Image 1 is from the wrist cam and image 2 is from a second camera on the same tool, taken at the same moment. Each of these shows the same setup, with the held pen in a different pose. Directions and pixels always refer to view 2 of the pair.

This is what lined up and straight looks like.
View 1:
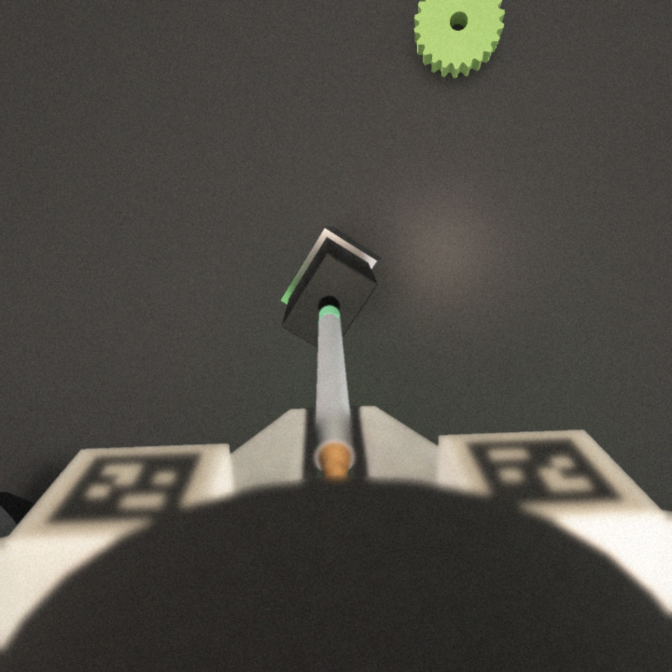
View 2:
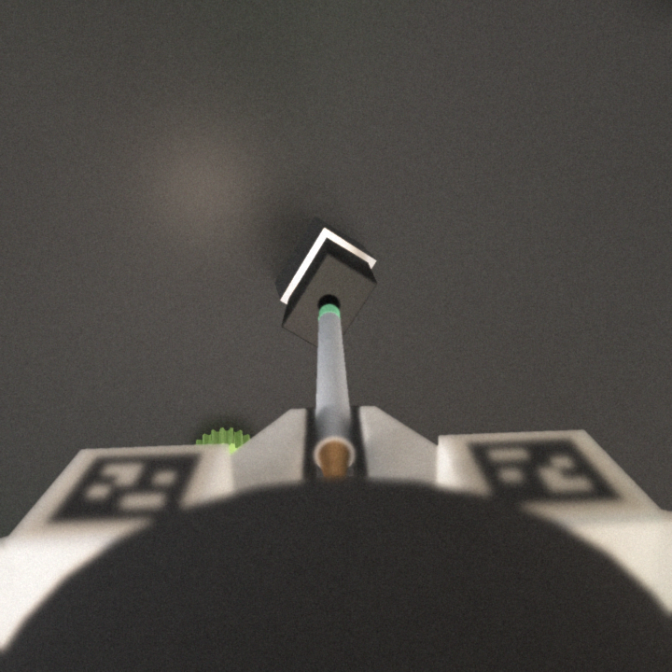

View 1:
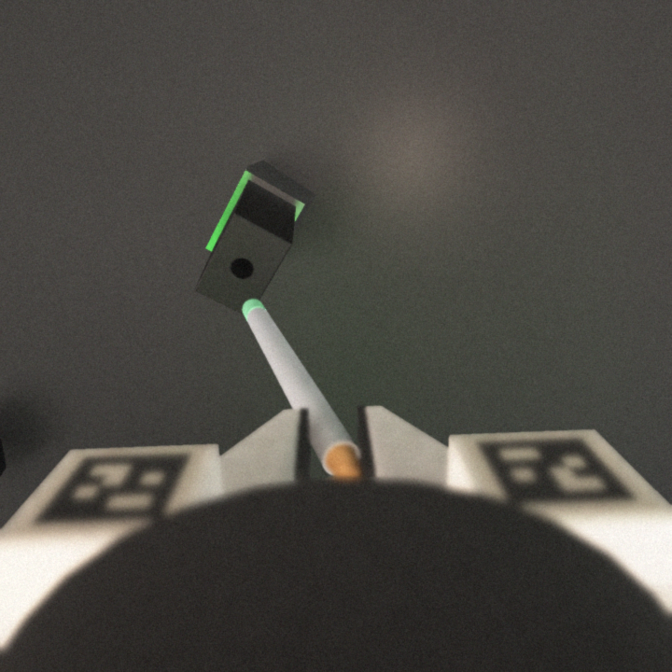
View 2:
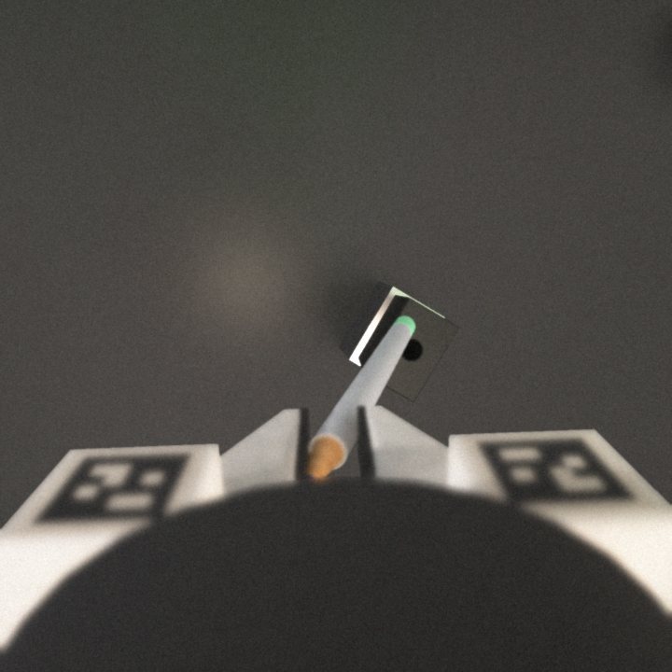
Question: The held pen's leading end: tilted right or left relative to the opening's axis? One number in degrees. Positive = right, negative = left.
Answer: 16
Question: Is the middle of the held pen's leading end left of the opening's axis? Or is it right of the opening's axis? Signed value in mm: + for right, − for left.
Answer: -4.1
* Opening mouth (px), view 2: (411, 350)
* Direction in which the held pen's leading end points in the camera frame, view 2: [0.26, -0.25, 0.93]
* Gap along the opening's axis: 10.7 mm

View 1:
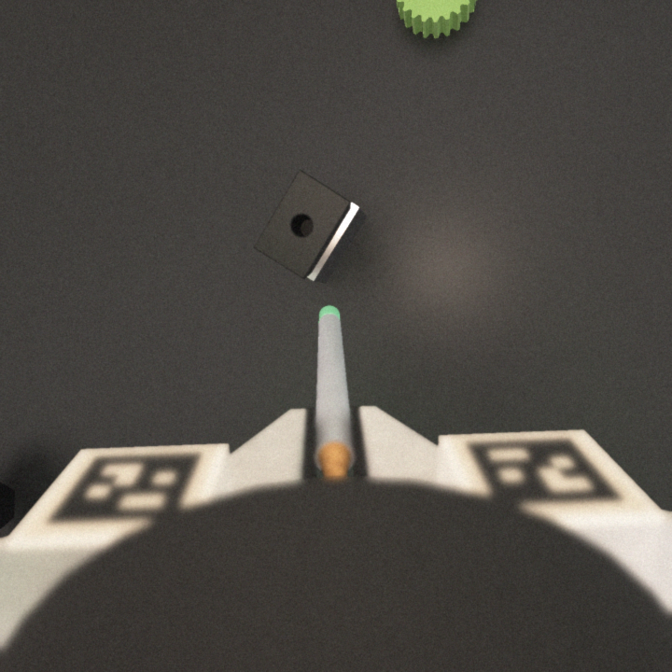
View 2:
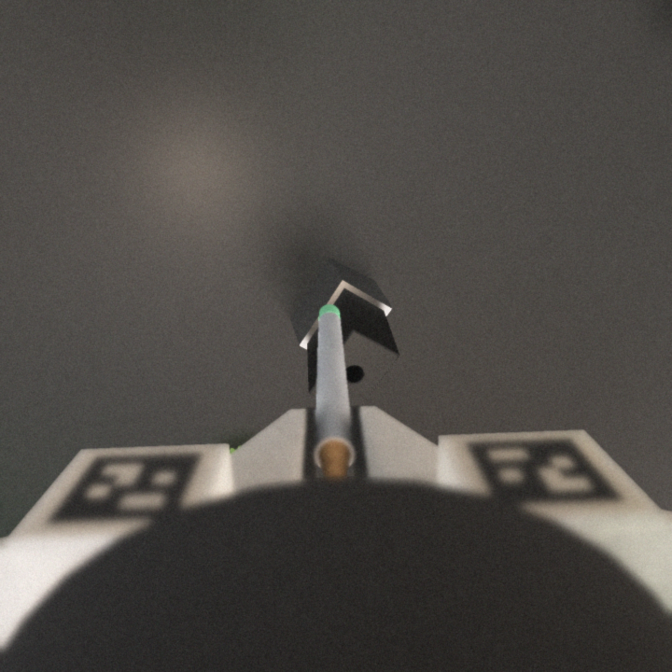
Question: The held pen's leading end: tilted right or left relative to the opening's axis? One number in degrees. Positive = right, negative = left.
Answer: 1
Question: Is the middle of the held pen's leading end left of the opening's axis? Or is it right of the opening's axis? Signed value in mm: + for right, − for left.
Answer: -5.6
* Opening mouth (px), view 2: (353, 374)
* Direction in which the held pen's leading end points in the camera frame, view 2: [-0.02, -0.30, 0.95]
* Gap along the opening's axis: 10.8 mm

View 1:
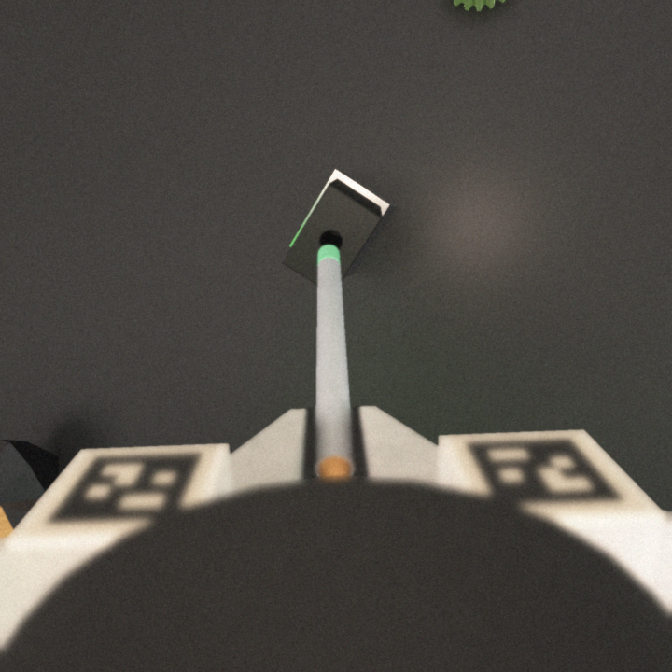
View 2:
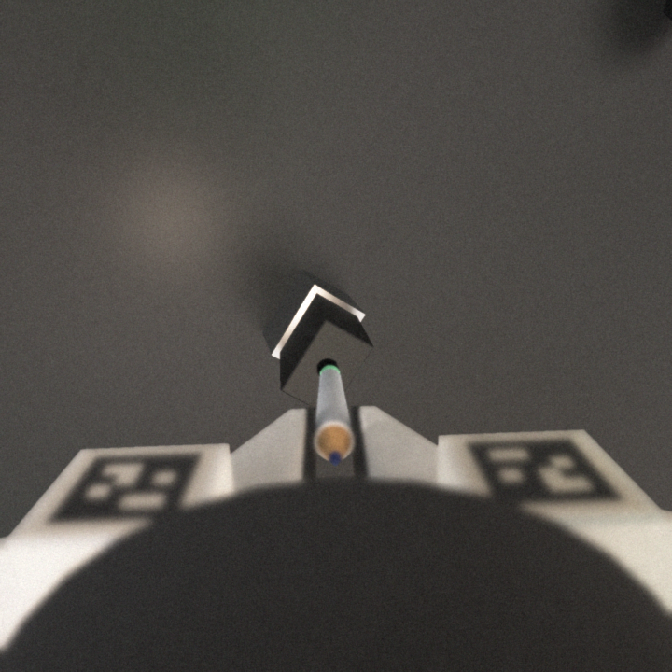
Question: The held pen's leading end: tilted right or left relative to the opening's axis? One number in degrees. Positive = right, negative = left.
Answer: 1
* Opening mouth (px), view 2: (327, 368)
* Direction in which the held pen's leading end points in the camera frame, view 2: [-0.02, -0.05, 1.00]
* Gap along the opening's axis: 12.0 mm
